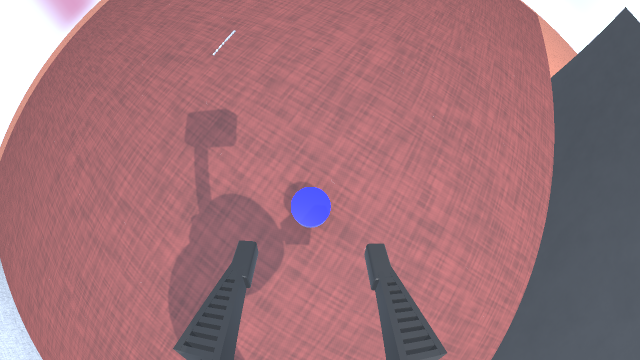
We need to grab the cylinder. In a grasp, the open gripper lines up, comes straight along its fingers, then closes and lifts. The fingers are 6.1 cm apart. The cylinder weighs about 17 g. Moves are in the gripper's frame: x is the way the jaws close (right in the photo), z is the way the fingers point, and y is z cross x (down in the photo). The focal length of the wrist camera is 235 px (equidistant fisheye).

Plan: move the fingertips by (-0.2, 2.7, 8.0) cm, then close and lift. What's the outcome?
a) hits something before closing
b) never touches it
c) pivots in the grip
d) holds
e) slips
d

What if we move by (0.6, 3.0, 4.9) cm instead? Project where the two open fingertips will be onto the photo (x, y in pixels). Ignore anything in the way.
(281, 229) and (357, 231)

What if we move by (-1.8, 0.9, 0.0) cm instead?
(231, 255) and (332, 259)

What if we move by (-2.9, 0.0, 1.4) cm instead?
(218, 228) and (314, 233)

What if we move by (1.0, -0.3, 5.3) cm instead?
(284, 192) and (366, 193)
